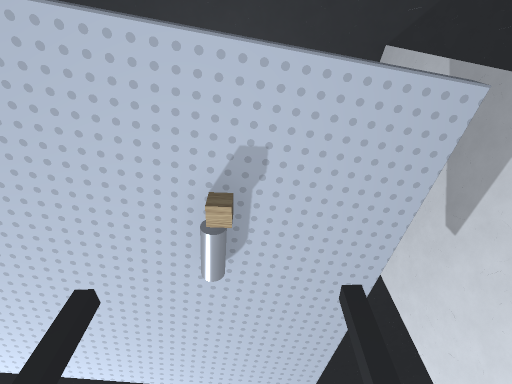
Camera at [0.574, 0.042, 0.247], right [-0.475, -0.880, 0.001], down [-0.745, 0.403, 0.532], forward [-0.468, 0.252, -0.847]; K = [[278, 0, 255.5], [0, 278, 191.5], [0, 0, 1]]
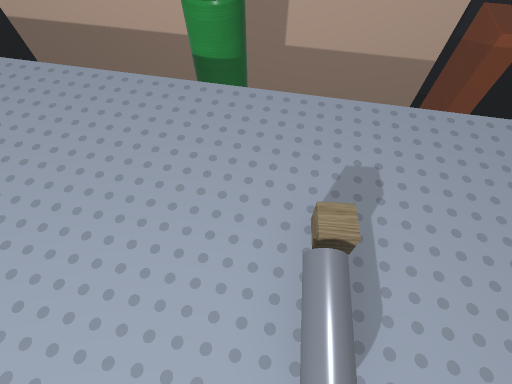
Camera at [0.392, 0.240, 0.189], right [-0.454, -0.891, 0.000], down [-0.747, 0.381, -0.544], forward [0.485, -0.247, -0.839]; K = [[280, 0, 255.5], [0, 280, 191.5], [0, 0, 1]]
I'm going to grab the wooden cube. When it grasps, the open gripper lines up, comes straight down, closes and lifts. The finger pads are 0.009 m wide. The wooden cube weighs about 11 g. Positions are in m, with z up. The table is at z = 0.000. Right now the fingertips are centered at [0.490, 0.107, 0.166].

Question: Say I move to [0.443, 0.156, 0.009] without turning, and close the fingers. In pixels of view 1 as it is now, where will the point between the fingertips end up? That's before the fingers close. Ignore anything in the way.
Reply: [220, 208]

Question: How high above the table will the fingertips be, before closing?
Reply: 0.009 m

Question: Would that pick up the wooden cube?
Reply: Yes.

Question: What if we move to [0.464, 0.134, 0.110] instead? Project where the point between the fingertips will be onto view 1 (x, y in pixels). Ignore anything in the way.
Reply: [213, 259]

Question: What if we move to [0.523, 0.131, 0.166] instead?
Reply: [126, 265]
